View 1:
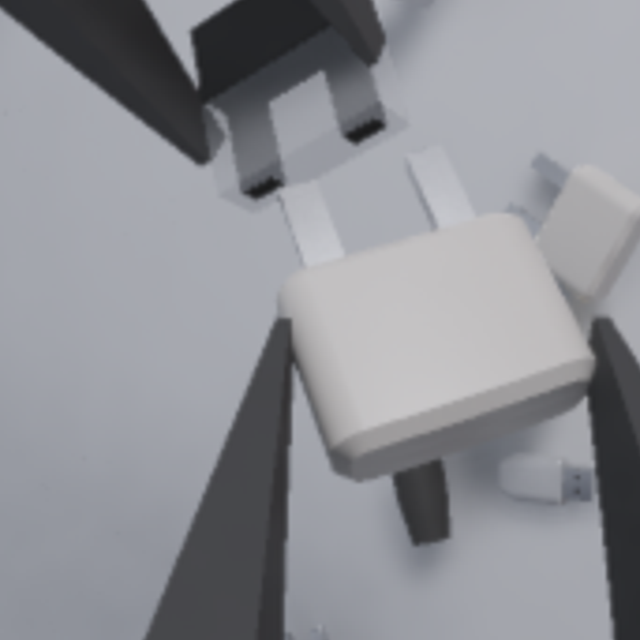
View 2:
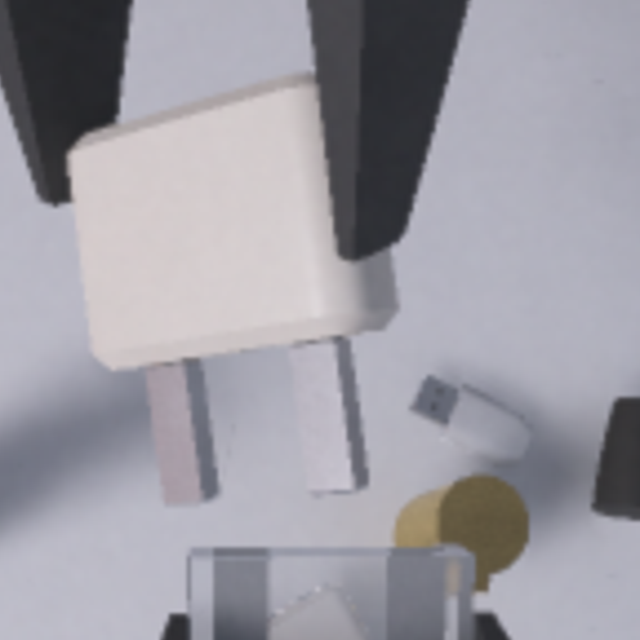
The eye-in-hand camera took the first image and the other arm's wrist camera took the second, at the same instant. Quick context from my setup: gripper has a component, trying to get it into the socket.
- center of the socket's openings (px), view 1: (313, 161)
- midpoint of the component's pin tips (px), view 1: (360, 172)
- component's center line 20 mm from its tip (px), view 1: (401, 268)
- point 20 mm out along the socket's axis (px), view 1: (337, 261)
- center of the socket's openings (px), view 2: (329, 552)
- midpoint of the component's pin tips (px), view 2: (263, 498)
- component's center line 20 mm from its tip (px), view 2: (241, 340)
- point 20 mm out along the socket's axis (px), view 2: (329, 393)
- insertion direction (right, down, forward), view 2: [0.00, 1.00, -0.05]
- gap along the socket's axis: 6.8 mm
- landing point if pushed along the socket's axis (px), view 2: (263, 552)
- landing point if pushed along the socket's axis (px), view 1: (351, 138)
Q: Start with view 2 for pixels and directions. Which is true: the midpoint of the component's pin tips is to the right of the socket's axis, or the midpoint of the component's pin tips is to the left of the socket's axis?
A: left
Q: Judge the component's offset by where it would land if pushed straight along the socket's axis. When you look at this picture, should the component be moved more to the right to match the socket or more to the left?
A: right
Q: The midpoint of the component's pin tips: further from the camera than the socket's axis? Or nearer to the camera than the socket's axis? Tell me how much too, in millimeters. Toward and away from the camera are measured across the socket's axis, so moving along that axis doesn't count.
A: nearer, 0.6 mm
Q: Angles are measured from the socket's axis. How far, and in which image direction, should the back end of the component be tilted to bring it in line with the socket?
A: 8° to the right
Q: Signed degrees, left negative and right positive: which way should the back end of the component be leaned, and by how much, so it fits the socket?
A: +8°
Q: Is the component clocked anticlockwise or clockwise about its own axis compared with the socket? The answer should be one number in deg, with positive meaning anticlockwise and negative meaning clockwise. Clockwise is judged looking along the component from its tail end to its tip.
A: -34
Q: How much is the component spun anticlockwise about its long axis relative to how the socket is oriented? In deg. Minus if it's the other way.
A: -34
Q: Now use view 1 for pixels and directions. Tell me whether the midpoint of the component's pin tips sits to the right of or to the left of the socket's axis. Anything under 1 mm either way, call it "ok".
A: right
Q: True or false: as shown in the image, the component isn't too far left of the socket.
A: True
